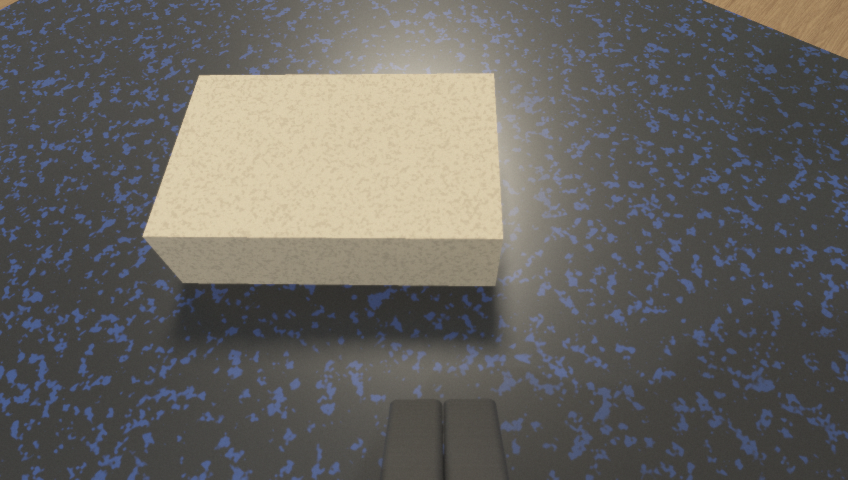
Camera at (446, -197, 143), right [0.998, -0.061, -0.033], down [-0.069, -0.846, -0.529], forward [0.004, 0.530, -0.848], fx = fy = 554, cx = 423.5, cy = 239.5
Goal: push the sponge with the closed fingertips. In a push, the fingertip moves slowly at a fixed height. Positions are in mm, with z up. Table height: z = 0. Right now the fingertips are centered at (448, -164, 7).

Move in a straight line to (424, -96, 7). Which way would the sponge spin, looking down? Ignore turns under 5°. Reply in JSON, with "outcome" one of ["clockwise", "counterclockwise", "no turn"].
{"outcome": "no turn"}

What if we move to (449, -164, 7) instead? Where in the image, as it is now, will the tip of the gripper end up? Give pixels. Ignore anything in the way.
(449, 422)

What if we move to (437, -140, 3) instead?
(396, 337)
